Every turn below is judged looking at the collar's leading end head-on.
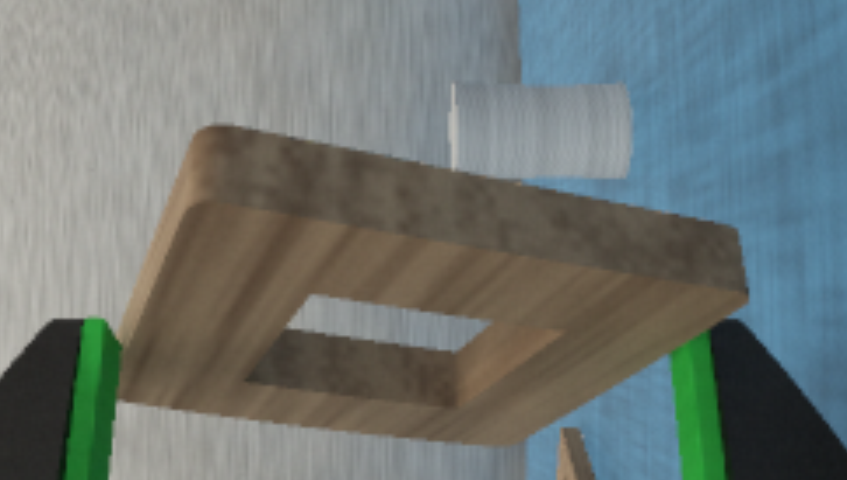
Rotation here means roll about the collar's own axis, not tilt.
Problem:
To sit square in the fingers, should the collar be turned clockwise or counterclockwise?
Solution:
Clockwise
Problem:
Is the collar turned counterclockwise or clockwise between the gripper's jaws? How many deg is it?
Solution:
Counterclockwise, 21°
